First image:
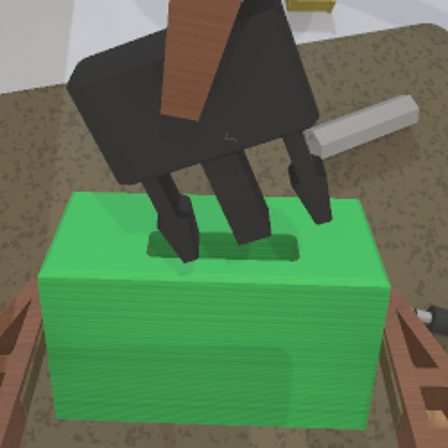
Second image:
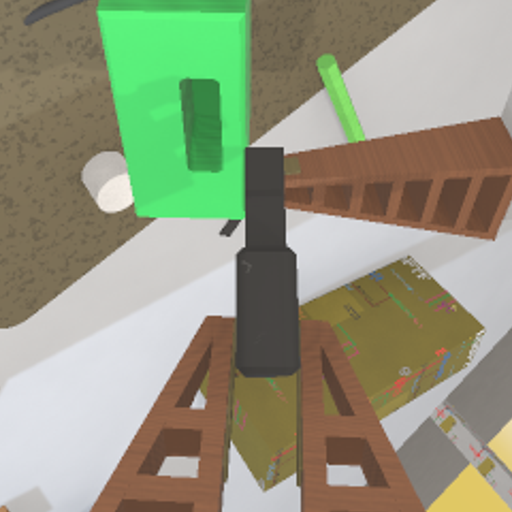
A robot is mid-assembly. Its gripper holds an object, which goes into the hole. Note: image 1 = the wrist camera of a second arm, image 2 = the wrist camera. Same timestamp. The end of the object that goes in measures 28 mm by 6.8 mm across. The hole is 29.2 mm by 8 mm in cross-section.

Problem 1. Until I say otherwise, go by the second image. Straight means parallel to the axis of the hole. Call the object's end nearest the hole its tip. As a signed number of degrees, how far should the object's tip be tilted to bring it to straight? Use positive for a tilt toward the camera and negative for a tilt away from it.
-21.6°
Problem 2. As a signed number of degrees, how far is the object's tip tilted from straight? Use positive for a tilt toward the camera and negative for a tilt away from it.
+21.6°
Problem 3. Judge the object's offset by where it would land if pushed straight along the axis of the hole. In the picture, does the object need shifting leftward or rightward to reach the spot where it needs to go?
It needs shifting leftward.
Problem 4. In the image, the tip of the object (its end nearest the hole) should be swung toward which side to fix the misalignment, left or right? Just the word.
right
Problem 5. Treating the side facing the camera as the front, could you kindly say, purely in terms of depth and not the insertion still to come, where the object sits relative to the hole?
In front of it
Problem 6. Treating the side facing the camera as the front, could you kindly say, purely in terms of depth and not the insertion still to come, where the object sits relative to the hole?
In front of it
